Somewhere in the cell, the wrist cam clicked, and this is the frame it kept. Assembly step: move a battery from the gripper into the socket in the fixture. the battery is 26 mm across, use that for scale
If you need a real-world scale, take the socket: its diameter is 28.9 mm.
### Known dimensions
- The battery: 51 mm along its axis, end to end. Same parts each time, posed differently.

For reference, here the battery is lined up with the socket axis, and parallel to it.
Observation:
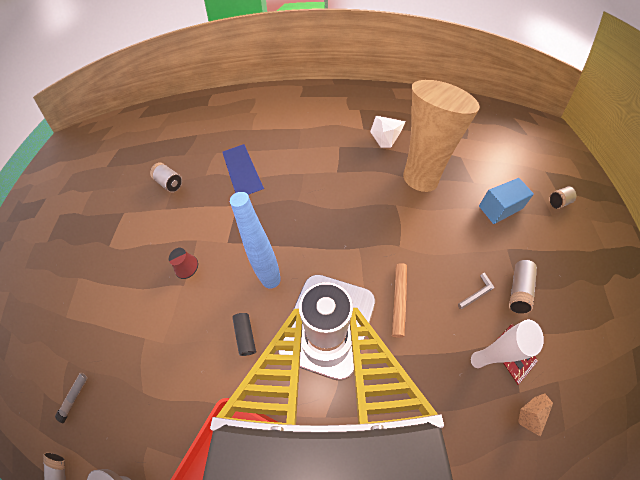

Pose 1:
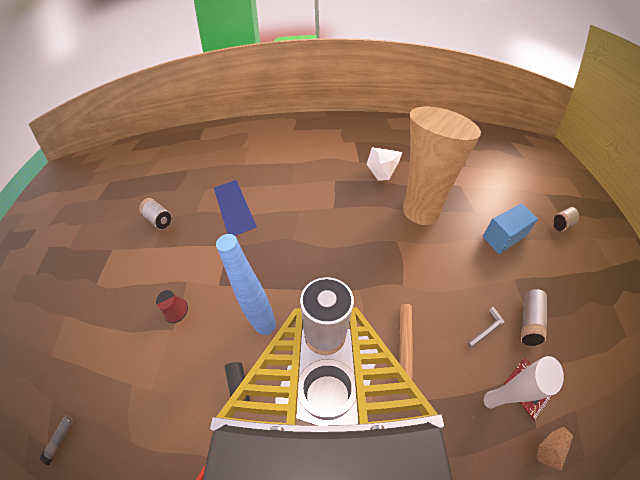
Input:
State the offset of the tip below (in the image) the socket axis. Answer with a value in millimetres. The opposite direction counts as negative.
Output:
-33

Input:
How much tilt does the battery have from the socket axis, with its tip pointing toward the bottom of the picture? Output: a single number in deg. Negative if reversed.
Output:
1

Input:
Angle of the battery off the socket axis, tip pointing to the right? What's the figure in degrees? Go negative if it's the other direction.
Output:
-2

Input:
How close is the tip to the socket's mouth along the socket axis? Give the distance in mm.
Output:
Can't tell exactly when looking along the axis: roughly 0 to 15 mm. A side view would settle it.

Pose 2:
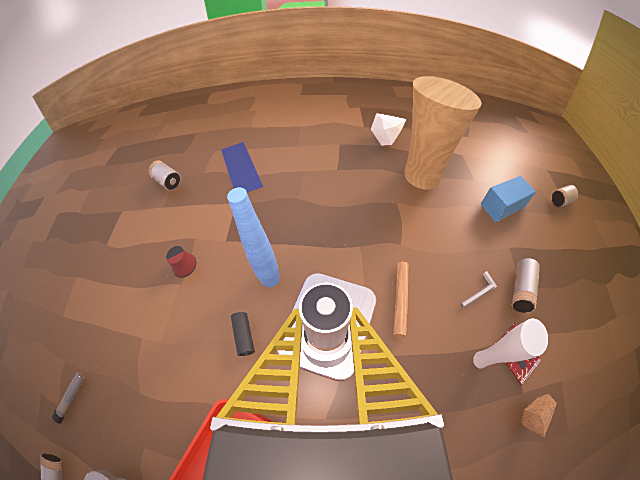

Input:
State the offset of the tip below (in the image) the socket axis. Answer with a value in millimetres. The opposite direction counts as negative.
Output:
-1

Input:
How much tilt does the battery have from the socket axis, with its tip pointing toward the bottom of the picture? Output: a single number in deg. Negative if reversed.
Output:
0

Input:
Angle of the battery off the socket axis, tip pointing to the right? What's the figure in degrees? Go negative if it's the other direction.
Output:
0

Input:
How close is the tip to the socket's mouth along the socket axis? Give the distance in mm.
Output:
Can't tell exactly when looking along the axis: roughly 0 to 14 mm. A side view would settle it.
